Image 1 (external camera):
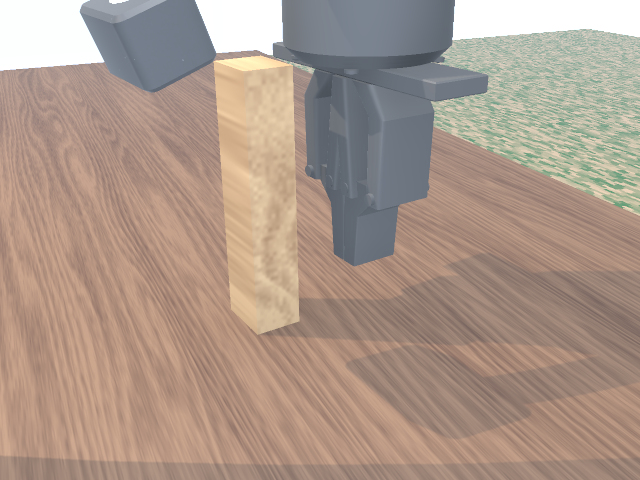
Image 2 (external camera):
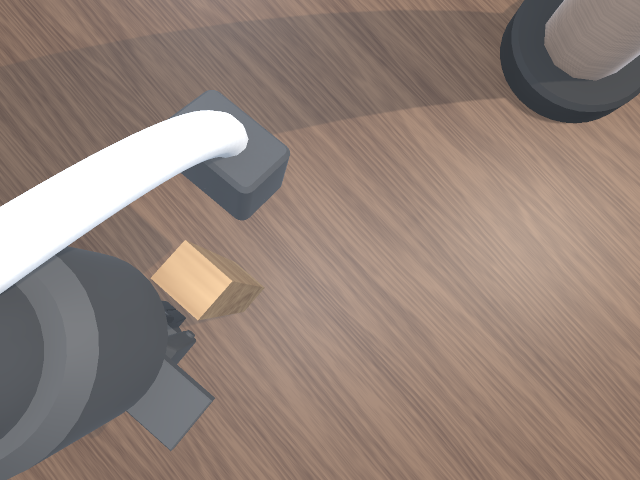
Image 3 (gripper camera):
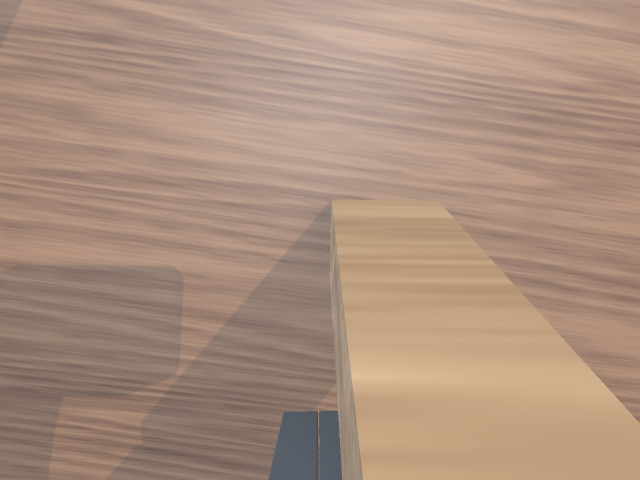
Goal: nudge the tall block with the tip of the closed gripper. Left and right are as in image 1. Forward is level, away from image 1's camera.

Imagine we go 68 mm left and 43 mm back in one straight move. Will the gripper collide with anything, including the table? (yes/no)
yes
